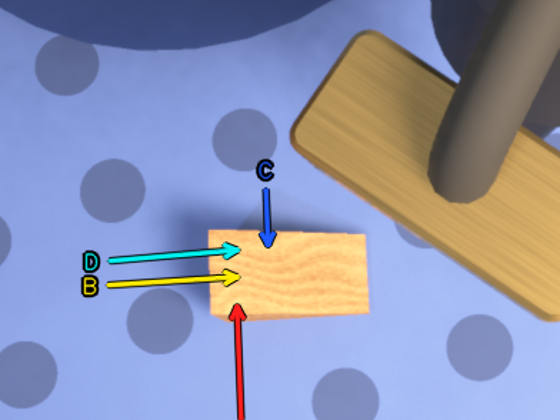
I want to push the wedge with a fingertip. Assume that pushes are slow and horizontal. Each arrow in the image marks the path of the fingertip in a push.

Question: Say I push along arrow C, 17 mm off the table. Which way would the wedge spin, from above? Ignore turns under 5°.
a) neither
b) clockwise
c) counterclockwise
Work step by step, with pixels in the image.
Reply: The push goes from (265, 190) to (268, 244).
In the image, it goes mostly down.
The center of mass is at (273, 276).
The push's line passes through the center of mass.
Pushing down, through the center of mass, slides it with almost no turn.
Answer: a
